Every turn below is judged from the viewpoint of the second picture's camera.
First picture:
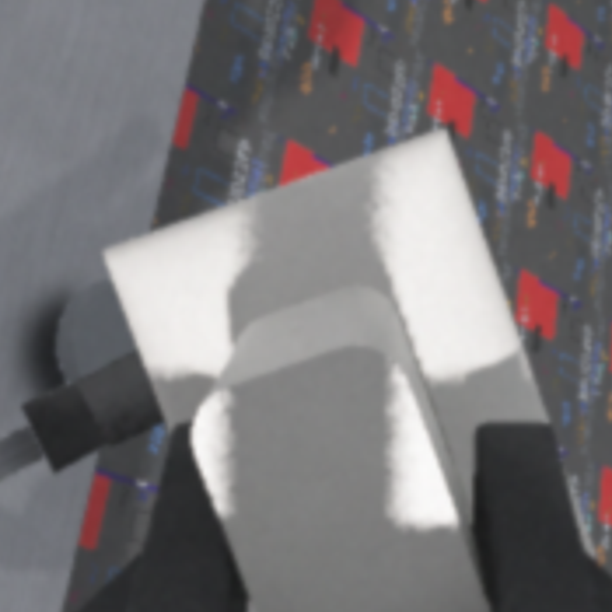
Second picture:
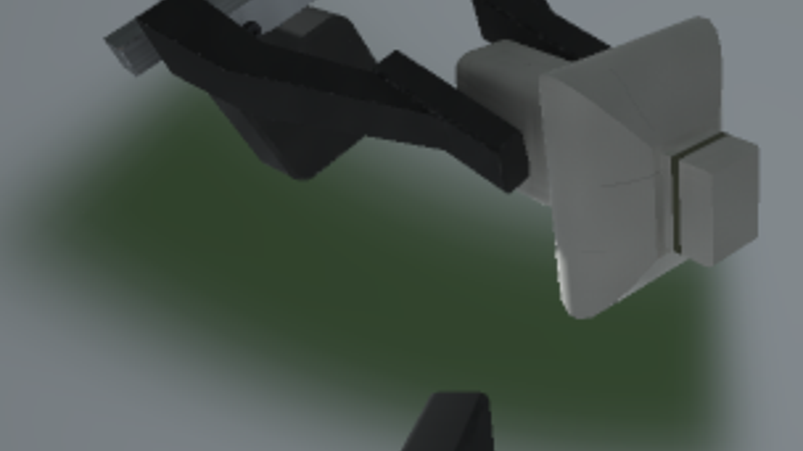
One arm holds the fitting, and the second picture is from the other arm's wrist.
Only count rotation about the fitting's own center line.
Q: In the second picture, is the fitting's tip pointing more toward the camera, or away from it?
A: Toward
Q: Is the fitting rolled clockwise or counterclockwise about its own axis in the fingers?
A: Clockwise
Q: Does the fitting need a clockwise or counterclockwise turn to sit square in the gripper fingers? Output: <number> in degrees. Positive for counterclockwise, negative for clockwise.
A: +20
